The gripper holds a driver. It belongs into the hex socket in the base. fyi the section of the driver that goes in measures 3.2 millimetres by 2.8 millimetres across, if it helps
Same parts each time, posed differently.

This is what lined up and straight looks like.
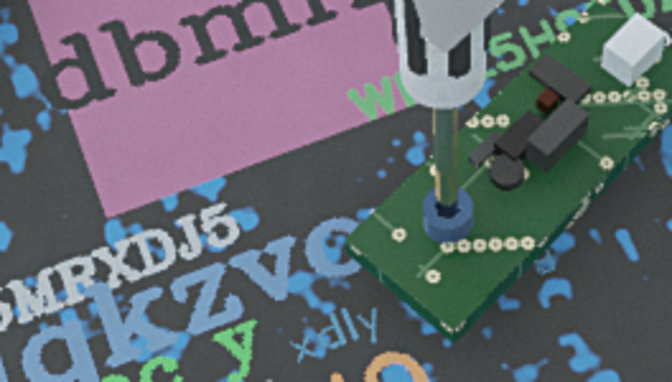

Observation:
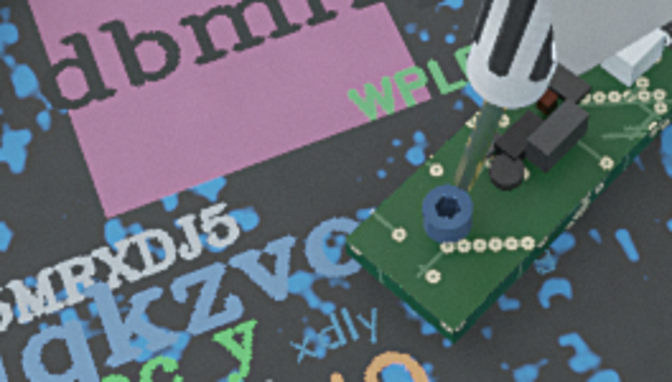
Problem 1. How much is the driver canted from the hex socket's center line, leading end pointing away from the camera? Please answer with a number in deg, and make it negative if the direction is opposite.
3

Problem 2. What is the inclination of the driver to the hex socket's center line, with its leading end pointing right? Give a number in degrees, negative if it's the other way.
-10

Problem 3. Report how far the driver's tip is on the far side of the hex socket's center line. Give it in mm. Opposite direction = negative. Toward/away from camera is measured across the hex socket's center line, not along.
3
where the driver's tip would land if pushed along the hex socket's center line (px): (463, 188)
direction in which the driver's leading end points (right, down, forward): [-0.19, 0.42, 0.89]

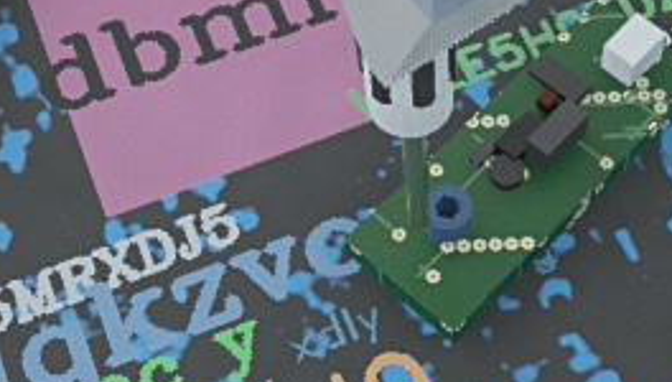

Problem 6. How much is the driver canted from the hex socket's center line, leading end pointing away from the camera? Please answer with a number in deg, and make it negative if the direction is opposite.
0

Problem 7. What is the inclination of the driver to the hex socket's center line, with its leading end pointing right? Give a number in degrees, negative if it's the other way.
0

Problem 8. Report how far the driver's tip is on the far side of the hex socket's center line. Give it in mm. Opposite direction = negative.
-4
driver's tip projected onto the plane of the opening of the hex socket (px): (419, 230)
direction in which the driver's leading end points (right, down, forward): [-0.02, 0.47, 0.88]

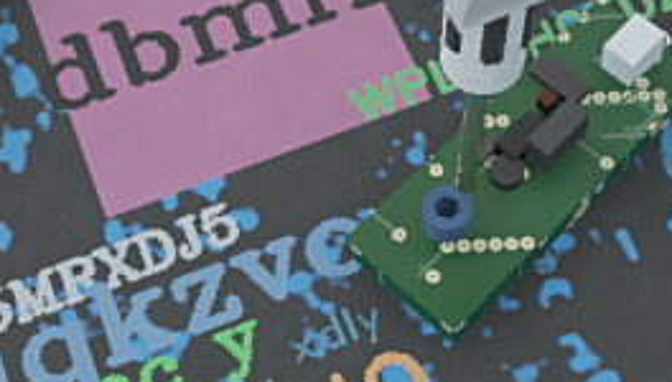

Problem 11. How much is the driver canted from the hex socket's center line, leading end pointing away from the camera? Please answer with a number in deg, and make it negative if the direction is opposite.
-1

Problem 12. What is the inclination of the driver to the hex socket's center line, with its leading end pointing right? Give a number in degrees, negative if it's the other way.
-4

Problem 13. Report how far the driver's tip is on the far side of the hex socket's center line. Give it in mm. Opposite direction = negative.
3
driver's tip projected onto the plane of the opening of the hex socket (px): (466, 188)
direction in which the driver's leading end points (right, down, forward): [-0.08, 0.48, 0.87]

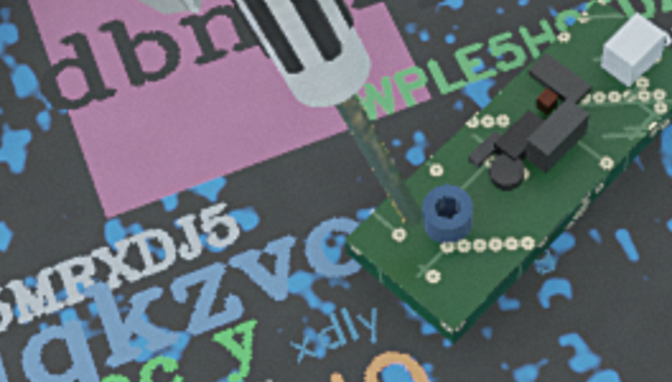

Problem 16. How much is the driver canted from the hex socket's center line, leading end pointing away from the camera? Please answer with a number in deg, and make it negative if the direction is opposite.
-9

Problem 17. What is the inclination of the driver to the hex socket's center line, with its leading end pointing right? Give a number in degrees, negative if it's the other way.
16

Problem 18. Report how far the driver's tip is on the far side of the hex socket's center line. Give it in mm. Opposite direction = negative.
-3
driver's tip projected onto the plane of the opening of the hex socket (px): (414, 226)
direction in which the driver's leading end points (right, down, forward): [0.27, 0.57, 0.78]

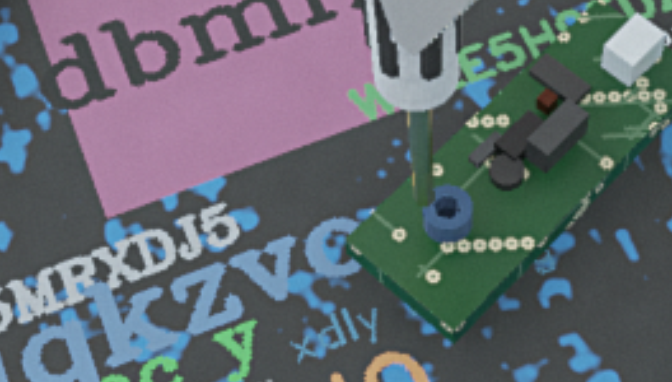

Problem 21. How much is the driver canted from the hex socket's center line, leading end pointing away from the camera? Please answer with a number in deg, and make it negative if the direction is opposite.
0

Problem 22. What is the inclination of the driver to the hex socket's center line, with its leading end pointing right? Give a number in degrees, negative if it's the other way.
0
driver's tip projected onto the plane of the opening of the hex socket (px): (424, 207)
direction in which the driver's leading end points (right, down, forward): [-0.02, 0.47, 0.88]

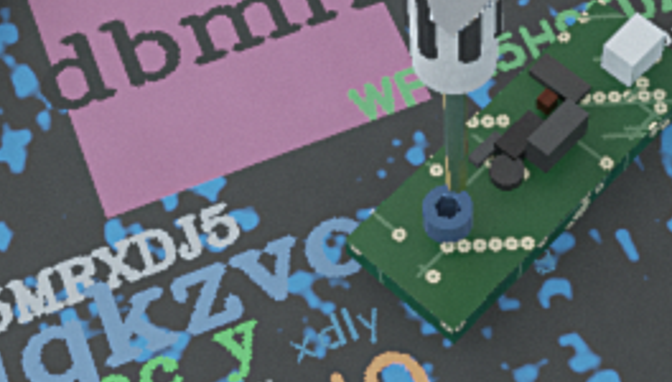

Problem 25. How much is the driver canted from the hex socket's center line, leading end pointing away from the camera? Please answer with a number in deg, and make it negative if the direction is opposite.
0

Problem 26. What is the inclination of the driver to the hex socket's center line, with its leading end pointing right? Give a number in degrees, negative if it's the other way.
0

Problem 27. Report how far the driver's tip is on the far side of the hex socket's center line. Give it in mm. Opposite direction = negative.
1
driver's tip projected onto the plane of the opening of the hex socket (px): (457, 198)
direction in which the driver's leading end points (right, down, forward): [-0.02, 0.47, 0.88]

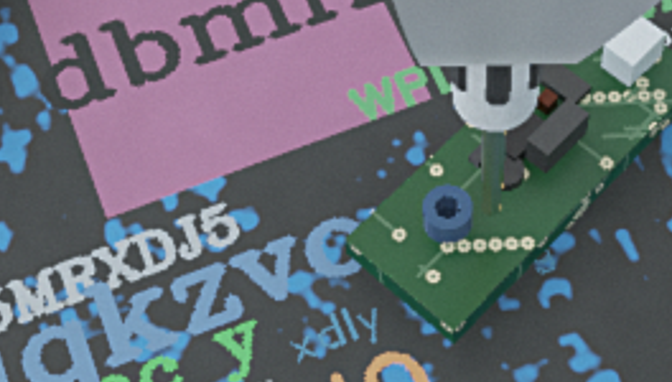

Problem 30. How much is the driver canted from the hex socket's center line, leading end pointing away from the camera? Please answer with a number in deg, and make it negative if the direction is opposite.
2

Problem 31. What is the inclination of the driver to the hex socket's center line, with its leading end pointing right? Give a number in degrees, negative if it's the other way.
0

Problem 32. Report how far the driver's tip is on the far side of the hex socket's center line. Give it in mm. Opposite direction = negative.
-1
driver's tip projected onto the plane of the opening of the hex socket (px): (491, 215)
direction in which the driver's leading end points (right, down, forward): [-0.02, 0.44, 0.90]
